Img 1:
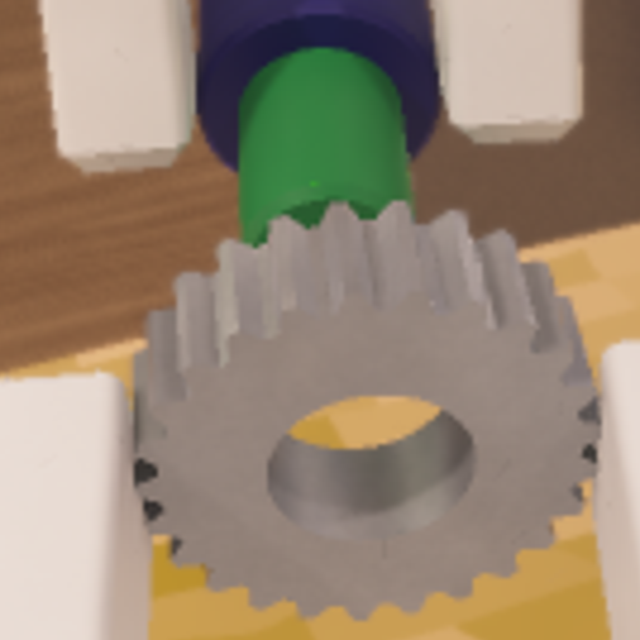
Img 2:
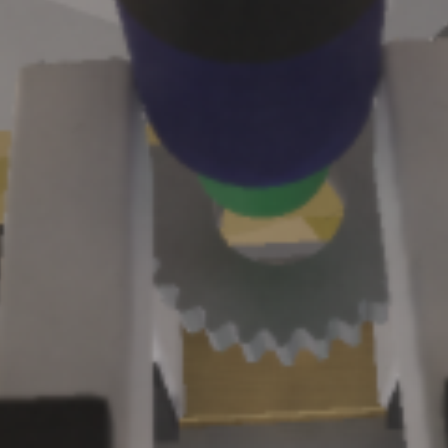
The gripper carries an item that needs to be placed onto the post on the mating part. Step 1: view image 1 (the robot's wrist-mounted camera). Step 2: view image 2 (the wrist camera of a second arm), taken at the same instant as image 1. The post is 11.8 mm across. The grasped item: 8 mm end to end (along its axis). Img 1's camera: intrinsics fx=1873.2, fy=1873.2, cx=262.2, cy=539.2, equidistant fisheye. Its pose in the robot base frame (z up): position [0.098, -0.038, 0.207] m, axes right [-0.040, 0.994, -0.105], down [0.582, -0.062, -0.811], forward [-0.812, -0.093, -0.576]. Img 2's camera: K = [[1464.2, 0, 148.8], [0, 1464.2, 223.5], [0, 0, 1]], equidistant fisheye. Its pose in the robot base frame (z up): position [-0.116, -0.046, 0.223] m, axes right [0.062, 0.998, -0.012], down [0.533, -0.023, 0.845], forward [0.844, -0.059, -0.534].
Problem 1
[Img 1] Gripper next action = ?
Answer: Swing the item's rear end 3 degrees to the left, pivoting on its leading end. Move the item 1 mm to the left. Then guide it straight on.
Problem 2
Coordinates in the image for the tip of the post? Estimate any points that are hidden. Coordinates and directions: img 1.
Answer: [329, 259]
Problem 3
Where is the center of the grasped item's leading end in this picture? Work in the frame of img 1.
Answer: [357, 378]
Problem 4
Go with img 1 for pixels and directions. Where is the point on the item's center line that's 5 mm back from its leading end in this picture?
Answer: [366, 436]
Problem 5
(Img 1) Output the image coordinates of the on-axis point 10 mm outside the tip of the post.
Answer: [337, 365]
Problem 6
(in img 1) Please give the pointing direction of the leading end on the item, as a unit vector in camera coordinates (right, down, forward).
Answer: [-0.07, -0.75, 0.66]
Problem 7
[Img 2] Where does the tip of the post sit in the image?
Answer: [262, 156]
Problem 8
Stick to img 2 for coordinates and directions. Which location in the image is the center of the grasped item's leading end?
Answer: [278, 200]
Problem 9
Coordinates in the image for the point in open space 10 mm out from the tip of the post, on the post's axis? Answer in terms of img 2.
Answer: [265, 193]
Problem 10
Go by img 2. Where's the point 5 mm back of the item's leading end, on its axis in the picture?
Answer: [281, 217]
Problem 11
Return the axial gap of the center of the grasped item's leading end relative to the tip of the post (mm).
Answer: 12 mm
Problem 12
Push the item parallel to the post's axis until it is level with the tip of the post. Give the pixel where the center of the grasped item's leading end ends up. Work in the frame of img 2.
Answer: [276, 157]
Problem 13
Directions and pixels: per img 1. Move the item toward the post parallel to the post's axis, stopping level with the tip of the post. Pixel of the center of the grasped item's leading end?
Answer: [348, 255]
